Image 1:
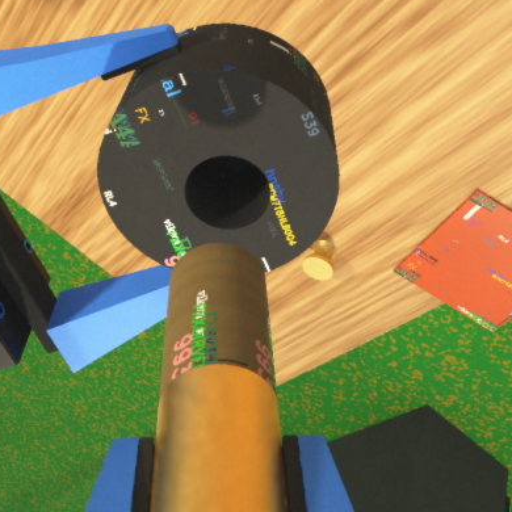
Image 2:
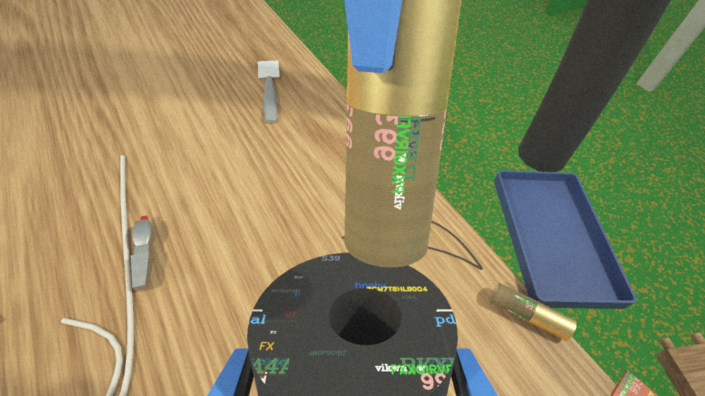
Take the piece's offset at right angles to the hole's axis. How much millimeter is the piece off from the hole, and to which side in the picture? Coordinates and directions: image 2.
4.8 mm to the right
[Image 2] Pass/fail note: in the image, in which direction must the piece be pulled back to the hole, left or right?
Left
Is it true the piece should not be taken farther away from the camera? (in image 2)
No
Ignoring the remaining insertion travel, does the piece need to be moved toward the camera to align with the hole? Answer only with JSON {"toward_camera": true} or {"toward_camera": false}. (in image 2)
{"toward_camera": false}
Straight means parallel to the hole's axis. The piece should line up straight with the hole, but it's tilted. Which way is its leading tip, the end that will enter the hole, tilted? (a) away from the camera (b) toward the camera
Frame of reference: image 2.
b
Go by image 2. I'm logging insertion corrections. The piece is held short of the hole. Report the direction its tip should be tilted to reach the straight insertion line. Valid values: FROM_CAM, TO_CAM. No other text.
FROM_CAM
